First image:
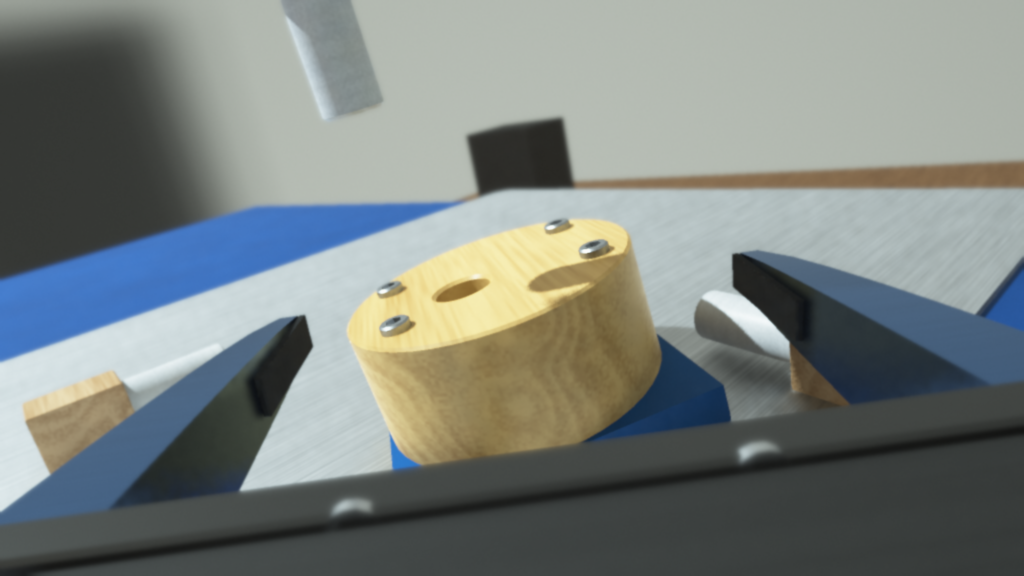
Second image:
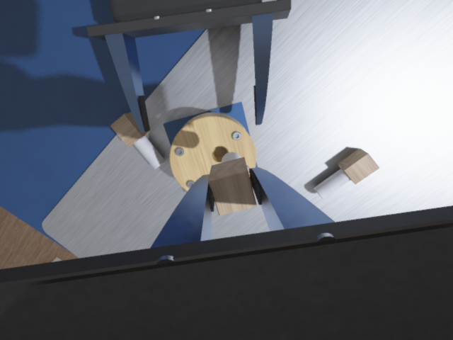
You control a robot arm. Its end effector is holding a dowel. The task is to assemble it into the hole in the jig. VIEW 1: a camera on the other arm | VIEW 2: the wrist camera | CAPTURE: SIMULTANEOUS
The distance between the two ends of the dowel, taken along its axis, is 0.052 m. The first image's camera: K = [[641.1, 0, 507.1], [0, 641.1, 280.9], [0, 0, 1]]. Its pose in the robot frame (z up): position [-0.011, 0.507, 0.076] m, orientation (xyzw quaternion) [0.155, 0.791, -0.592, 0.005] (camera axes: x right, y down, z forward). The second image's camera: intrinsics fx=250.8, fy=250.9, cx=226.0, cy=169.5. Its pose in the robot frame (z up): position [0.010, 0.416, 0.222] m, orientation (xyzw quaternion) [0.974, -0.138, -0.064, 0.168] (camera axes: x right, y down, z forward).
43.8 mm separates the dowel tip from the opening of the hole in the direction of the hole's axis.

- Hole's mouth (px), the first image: (462, 287)
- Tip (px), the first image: (355, 113)
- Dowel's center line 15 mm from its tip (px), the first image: (328, 36)
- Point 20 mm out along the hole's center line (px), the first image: (432, 206)
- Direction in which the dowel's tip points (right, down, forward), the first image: [0.26, 0.90, 0.35]
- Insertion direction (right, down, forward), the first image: [0.31, 0.90, 0.31]
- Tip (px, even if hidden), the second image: (231, 161)
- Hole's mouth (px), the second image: (220, 154)
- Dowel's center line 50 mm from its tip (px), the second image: (232, 191)
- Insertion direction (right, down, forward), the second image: [-0.04, -0.32, 0.95]
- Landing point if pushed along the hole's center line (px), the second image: (228, 145)
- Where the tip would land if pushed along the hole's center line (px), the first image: (430, 307)

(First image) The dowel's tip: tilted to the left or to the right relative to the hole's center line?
Left

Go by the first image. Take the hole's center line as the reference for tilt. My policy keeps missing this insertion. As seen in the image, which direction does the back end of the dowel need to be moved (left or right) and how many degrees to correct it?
Left, 2 degrees

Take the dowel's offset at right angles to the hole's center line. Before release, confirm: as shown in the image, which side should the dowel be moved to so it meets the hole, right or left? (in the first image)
Right

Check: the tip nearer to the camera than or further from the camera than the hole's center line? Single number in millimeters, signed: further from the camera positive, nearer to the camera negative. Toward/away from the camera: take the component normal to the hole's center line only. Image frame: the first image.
-5.1

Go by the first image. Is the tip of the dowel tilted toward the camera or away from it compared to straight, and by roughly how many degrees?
Away from the camera, 2°

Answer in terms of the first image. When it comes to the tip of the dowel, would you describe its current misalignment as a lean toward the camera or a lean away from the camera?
Away

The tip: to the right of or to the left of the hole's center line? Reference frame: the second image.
Right
